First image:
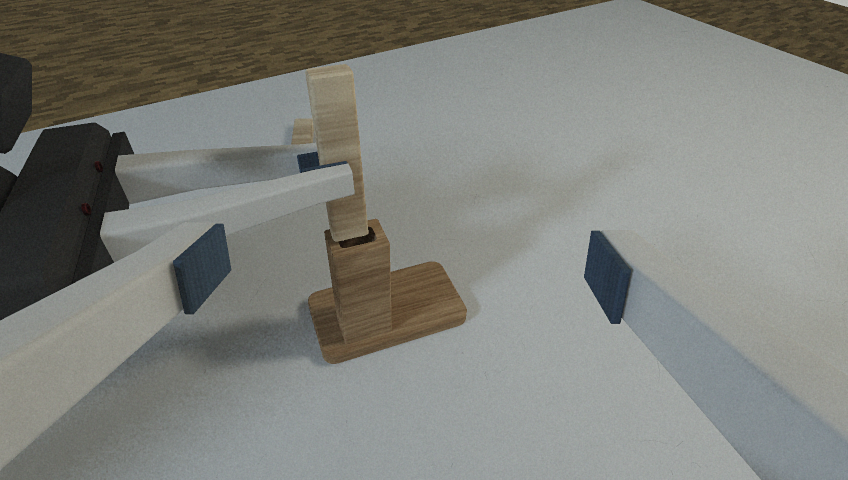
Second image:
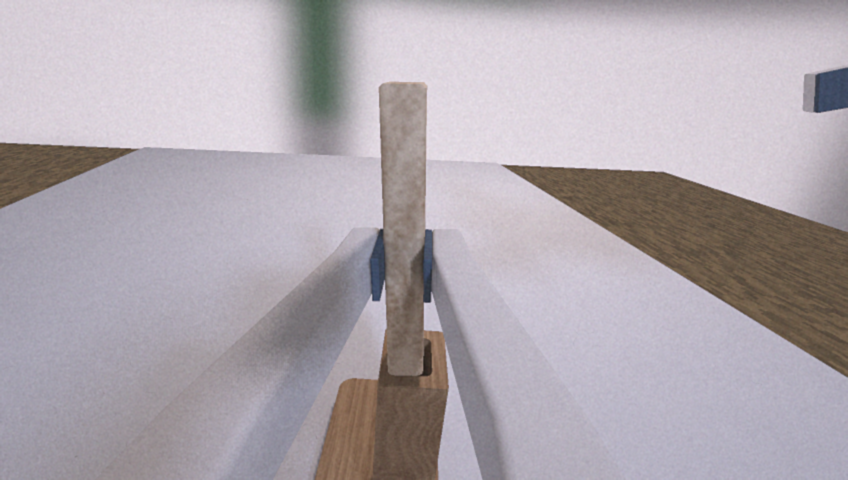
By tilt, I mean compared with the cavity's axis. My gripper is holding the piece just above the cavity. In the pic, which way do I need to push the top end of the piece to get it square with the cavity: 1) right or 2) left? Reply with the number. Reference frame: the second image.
1
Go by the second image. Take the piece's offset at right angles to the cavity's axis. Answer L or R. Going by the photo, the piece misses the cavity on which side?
L
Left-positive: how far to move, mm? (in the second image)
-2.6 mm
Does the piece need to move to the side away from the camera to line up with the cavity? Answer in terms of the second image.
Yes
